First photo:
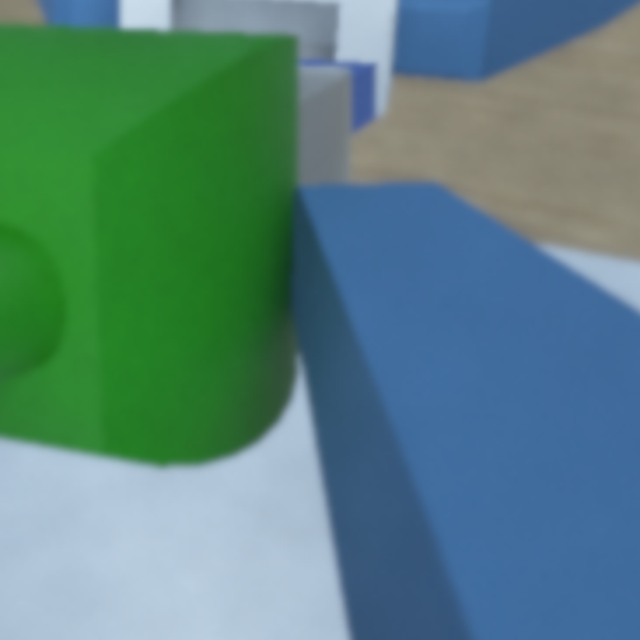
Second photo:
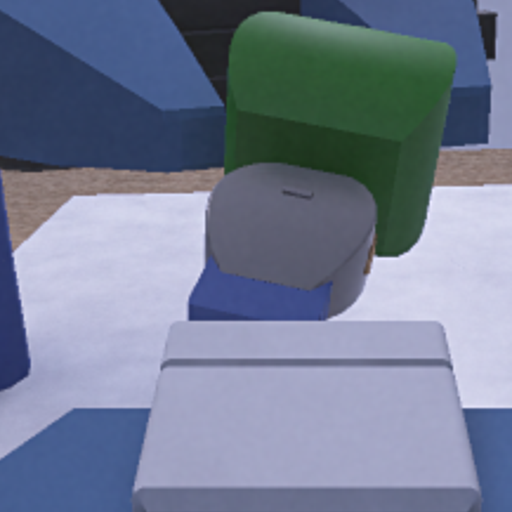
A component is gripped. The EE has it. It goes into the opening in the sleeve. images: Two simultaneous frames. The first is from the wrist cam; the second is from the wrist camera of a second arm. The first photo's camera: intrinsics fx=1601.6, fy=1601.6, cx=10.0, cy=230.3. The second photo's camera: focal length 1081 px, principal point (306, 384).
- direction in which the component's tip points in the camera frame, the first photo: [0.50, -0.27, 0.83]

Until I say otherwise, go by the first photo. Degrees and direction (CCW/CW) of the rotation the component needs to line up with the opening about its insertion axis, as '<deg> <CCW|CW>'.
6.2 CW

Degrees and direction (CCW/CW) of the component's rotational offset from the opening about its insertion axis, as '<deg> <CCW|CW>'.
6.2 CCW
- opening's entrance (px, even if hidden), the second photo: (306, 393)
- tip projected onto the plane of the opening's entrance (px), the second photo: (243, 393)
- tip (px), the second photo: (248, 333)
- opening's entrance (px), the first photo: (252, 29)
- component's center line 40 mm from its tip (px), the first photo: (55, 222)

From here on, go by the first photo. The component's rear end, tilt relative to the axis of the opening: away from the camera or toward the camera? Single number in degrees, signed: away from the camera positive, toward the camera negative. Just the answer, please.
-5.4
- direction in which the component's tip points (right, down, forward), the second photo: [-0.22, 0.65, -0.73]
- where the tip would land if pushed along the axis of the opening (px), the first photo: (317, 36)
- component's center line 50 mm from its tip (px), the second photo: (351, 93)

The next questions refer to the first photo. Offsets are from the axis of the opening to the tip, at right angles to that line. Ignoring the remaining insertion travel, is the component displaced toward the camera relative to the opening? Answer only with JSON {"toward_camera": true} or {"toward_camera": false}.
{"toward_camera": true}

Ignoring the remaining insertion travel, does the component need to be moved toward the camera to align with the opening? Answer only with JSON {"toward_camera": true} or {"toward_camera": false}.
{"toward_camera": false}
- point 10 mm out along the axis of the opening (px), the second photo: (306, 335)
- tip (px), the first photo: (300, 84)

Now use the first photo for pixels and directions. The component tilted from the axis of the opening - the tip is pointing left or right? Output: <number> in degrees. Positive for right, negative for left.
15.3

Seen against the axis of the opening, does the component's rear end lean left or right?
left

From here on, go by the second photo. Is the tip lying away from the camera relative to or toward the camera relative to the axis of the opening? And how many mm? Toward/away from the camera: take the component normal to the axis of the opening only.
away, 0.4 mm
